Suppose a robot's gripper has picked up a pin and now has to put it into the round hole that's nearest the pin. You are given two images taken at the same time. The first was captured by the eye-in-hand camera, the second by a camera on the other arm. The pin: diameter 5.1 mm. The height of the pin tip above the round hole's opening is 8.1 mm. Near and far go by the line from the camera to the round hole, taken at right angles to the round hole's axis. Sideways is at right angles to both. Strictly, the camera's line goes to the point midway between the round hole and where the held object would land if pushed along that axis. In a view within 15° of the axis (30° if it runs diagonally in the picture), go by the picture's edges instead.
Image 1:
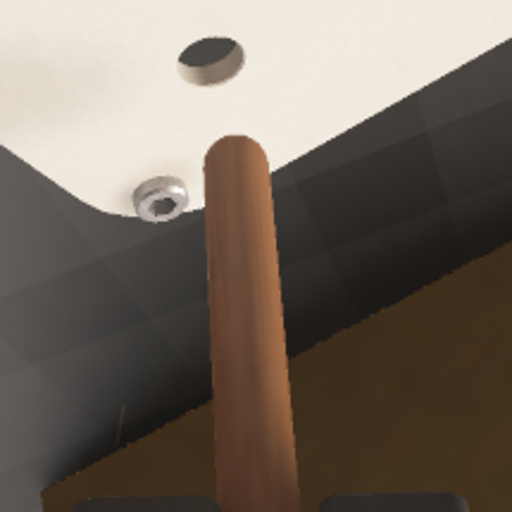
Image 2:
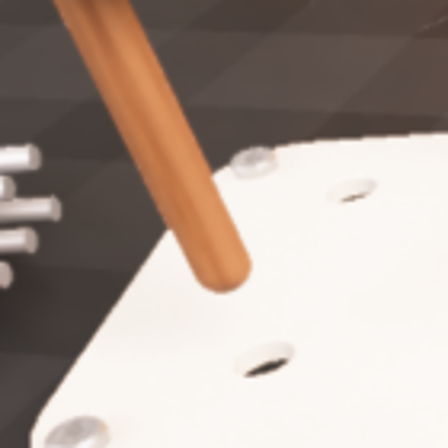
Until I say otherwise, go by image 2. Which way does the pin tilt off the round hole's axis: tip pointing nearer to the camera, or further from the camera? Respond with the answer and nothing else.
Nearer

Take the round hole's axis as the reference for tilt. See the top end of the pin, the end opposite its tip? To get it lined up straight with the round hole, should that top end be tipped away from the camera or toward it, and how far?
Toward the camera, 8.6 degrees.

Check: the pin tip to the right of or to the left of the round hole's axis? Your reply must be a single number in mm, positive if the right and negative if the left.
-1

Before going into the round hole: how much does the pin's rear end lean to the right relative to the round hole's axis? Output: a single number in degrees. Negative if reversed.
-6.3

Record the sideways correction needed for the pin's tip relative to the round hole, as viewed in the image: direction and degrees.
Left, 6.3°
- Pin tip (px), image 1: (234, 141)
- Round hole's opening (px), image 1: (210, 62)
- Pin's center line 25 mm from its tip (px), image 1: (254, 442)
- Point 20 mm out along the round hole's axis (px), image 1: (272, 259)
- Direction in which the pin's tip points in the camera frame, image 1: [-0.08, -0.77, 0.63]
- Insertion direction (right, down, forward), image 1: [-0.27, -0.74, 0.62]
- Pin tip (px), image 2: (233, 289)
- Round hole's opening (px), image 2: (263, 357)
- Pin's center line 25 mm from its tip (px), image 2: (108, 34)
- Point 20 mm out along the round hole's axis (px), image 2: (200, 172)
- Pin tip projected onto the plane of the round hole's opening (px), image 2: (258, 361)
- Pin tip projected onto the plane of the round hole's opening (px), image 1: (211, 68)

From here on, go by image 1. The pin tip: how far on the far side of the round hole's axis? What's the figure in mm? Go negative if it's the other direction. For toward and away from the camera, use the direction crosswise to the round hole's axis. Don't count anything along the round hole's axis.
1

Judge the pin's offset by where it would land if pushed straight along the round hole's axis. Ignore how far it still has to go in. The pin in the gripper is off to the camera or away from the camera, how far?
Away from the camera, 1 mm.
